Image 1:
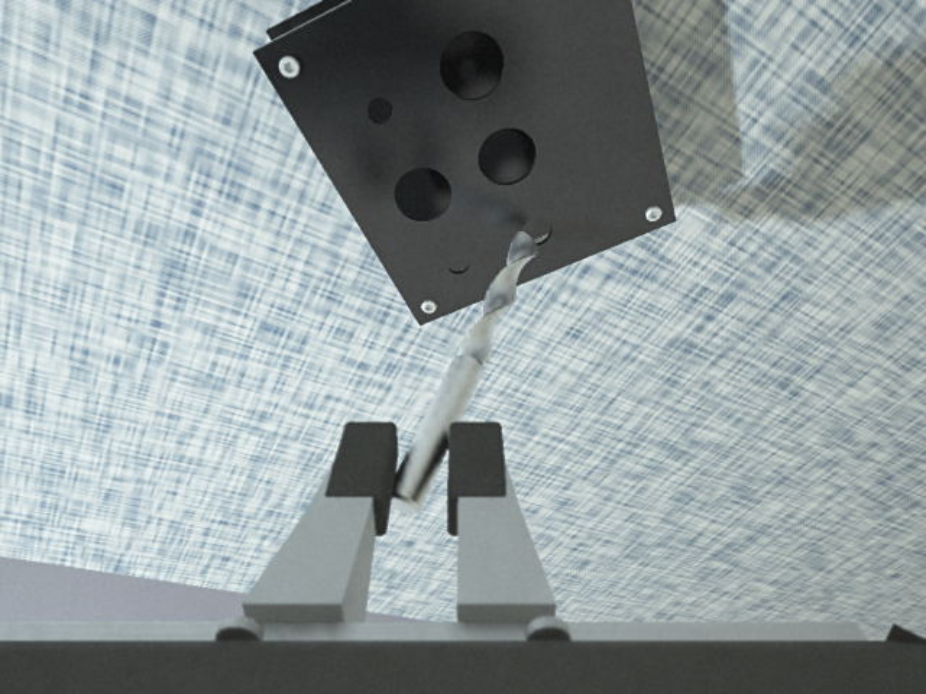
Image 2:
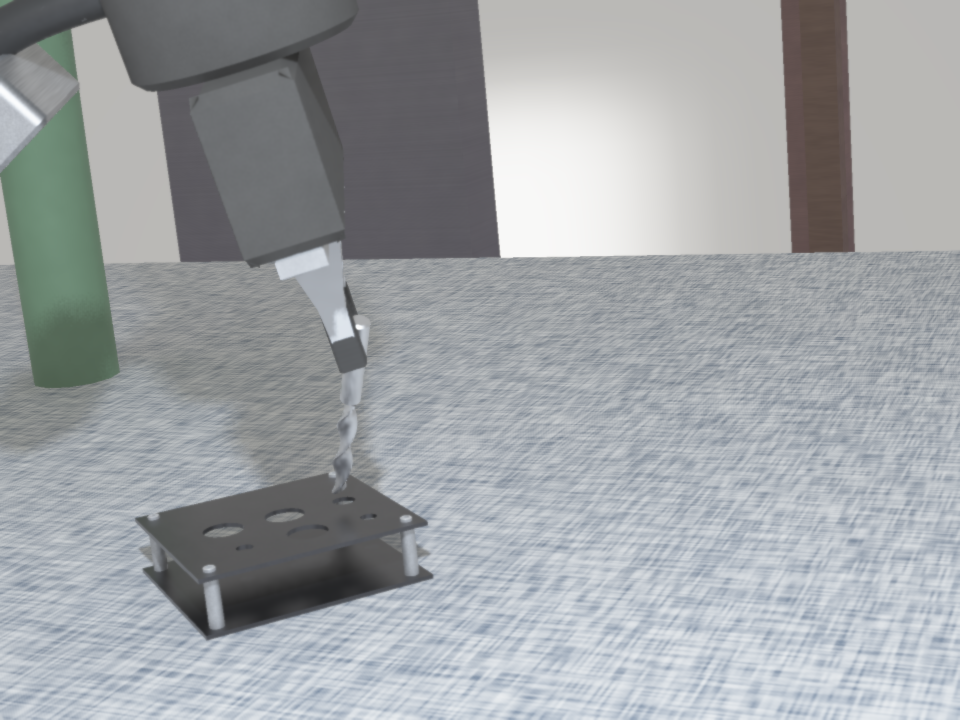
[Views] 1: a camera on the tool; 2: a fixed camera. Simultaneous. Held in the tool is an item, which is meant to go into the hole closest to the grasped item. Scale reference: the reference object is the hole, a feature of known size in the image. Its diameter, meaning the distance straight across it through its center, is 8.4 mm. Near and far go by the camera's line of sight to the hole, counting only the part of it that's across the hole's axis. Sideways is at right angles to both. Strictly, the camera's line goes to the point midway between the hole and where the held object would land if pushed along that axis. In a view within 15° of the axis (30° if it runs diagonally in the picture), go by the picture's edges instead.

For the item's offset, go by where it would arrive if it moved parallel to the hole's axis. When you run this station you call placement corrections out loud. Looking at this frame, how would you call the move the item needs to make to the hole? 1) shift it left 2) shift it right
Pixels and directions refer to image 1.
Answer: 2

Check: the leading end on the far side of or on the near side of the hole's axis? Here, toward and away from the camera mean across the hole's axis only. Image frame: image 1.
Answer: Near side

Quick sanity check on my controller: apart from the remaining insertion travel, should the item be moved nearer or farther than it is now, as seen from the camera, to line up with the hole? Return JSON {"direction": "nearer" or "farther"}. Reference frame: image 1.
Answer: {"direction": "farther"}

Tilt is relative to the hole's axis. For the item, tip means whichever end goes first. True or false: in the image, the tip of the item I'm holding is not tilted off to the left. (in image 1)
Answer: True
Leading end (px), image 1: (527, 240)
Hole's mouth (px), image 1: (536, 232)
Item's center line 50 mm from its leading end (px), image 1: (456, 391)
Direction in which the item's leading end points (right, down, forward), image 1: [0.36, -0.73, 0.58]
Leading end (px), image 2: (339, 488)
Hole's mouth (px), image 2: (343, 500)
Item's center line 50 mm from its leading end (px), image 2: (352, 383)
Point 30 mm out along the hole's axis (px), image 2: (334, 420)
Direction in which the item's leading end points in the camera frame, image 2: [-0.14, 0.76, 0.64]
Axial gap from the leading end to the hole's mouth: 5.8 mm
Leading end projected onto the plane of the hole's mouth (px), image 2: (341, 504)
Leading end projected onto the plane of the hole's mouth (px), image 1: (523, 229)

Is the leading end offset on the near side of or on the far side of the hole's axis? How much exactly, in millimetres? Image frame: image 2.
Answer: Near side, 3.5 mm

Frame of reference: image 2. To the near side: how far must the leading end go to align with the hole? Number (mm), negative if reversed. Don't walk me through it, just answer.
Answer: -3.5
